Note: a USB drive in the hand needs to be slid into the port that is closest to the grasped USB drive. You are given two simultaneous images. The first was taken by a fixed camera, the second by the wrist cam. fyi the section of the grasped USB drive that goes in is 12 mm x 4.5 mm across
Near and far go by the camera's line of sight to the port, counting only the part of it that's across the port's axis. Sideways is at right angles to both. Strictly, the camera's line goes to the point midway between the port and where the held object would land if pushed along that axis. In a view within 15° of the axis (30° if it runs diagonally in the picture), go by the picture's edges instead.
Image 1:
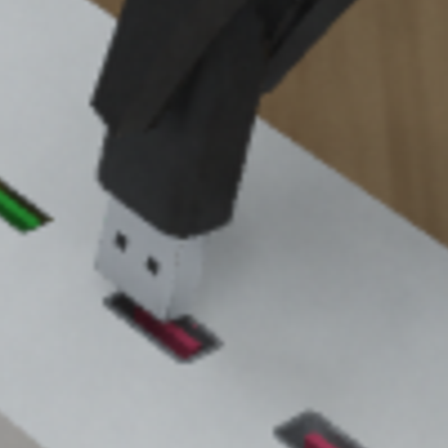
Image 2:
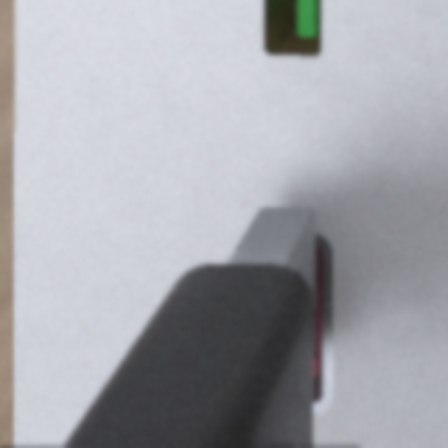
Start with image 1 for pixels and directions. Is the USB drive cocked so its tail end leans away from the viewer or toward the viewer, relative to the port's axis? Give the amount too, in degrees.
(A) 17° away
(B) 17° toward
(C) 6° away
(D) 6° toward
C

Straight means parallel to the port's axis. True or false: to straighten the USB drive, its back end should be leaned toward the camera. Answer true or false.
true

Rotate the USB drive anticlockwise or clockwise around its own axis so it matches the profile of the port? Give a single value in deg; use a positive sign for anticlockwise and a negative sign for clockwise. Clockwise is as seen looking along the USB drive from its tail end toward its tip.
0

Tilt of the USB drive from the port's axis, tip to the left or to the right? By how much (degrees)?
Left, 6°

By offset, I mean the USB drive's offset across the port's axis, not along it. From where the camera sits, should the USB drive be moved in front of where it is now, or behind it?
in front

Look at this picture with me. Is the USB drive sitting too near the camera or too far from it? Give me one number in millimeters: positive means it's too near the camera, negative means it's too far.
-3.0 mm

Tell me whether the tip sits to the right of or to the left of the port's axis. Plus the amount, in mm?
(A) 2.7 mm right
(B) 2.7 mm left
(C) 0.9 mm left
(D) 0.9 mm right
B

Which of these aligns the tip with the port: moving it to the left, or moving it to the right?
Right
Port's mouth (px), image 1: (162, 322)
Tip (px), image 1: (141, 291)
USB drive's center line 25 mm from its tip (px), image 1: (185, 100)
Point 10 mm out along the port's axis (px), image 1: (170, 250)
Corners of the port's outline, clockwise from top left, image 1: (107, 302), (141, 285), (217, 343), (183, 360)
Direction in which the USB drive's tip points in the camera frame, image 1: [-0.18, 0.92, 0.35]
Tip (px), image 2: (287, 282)
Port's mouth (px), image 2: (292, 321)
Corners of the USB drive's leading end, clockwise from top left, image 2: (259, 206), (316, 206), (315, 357), (259, 357)
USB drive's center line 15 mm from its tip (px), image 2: (230, 393)
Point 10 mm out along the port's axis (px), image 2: (238, 393)
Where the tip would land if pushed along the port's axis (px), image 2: (296, 271)
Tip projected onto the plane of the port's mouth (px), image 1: (140, 303)

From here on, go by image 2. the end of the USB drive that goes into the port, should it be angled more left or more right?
right
